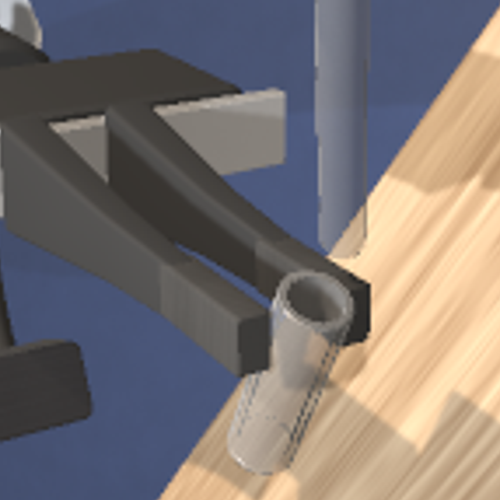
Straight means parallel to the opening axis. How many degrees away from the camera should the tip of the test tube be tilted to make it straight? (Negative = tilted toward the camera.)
-8°
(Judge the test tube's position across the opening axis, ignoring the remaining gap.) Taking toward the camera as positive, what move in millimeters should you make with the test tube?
12.8 mm
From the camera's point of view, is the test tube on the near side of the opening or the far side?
The far side.
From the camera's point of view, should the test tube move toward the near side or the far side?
Toward the near side.
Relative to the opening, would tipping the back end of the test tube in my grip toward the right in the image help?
Yes
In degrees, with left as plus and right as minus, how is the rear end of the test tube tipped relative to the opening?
+14°
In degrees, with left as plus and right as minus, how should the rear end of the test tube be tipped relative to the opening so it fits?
-14°
